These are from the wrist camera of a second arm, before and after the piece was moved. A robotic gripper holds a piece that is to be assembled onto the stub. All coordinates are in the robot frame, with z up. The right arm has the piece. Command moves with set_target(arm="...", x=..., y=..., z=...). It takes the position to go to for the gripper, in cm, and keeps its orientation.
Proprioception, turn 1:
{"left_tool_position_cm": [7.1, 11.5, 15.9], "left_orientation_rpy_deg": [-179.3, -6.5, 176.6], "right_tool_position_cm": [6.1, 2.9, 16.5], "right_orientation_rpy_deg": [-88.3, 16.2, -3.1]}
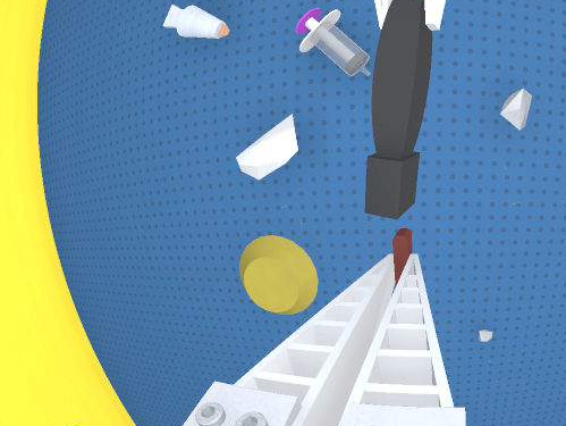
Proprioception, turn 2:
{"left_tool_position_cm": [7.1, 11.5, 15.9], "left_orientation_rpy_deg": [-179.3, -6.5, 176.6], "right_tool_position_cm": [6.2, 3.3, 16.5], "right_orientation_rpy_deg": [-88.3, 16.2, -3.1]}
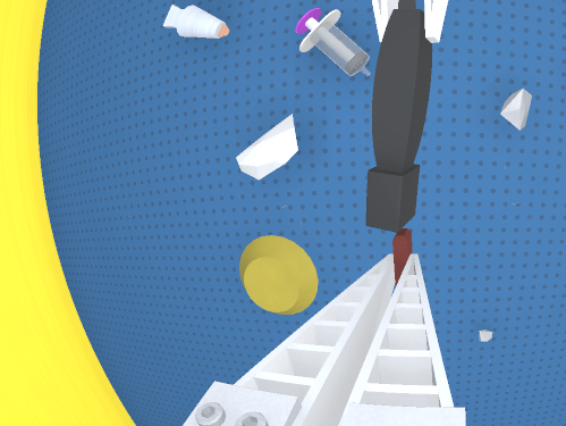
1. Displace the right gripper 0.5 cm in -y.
set_target(arm="right", x=6.2, y=2.8, z=16.5)

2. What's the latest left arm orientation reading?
[-179.3, -6.5, 176.6]
